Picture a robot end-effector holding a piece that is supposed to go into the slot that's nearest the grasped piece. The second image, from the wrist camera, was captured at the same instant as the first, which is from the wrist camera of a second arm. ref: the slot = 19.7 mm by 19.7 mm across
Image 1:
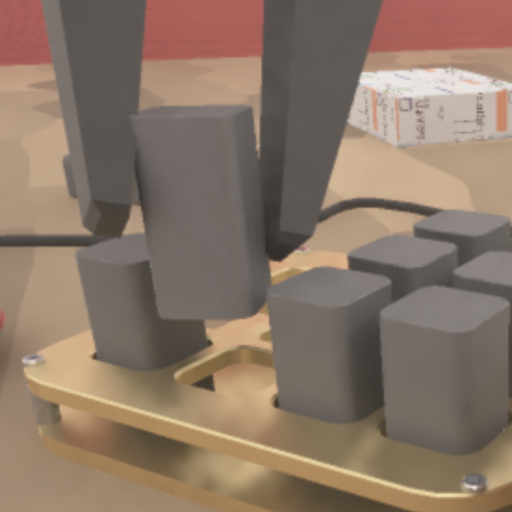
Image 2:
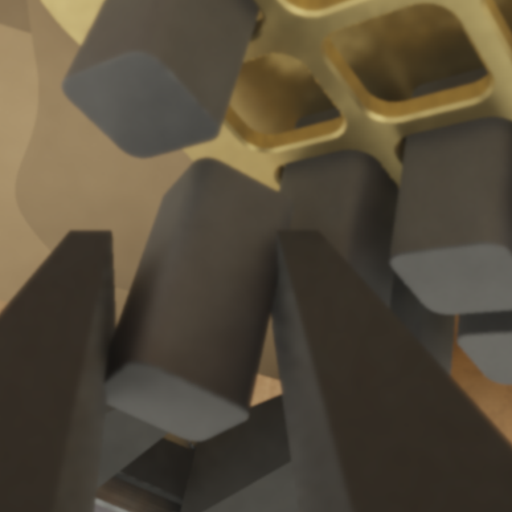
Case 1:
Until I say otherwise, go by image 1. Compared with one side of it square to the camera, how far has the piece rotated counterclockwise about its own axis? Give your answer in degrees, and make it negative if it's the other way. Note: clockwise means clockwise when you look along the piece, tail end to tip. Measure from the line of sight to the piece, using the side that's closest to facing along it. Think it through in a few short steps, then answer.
Across its tip, its midline runs from [170, 305] to [265, 305]
Square to the camera, that would run from [167, 309] to [266, 300]
So it's rolled about 19° clockwise
Answer: -19
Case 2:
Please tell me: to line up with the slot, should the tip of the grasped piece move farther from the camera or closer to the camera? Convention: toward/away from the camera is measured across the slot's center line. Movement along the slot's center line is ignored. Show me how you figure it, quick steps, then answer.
Image 1: tip at [218, 305], slot at [240, 369]
Image 2: tip at [226, 202], slot at [270, 107]
Let g be the gap along the axis, d the offset away from image 1's camera, and s the offset to the right in image 1
s ≈ -2.4 mm
In image 1 it looks 12.1 mm out along the axis: 0.92 g + 0.39 d = 12.1
In image 2 it looks 16.5 mm out along the axis: 0.76 g - 0.65 d + 0.01 s = 16.5
Solving: g = 16.0 mm, d = -6.7 mm
Answer: farther
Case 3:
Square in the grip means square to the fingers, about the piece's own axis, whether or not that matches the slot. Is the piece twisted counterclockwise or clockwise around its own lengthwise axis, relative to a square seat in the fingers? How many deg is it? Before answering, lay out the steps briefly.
Across its tip, its midline runs from [170, 305] to [265, 305]
Square in the fingers, that would run from [168, 311] to [266, 299]
So it's rolled about 26° clockwise
Answer: clockwise, 26°
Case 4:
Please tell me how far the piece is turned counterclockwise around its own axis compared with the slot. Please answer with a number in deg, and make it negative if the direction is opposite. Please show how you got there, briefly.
Across its tip, its midline runs from [170, 305] to [265, 305]
Matched to the slot, that would run from [182, 299] to [254, 311]
So it's rolled about 27° counterclockwise
Answer: +27
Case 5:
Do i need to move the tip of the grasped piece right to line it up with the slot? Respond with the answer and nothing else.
yes
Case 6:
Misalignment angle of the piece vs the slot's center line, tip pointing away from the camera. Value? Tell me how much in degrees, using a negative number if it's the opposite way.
-3
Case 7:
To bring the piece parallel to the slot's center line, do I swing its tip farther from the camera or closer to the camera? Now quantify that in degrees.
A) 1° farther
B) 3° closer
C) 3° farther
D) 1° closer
C
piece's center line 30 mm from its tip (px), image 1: [194, 135]
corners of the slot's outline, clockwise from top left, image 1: [167, 377], [236, 343], [311, 360], [244, 398]
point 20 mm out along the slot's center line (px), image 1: [227, 272]
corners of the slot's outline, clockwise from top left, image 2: [189, 83], [289, 49], [352, 131], [254, 155]
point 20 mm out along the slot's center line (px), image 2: [242, 205]
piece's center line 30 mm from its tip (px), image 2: [176, 376]
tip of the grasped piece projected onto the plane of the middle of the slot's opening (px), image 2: [249, 127]
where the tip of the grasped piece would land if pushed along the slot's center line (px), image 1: [229, 384]
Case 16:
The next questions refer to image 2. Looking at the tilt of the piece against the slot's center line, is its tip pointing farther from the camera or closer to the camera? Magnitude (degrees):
farther, 3°
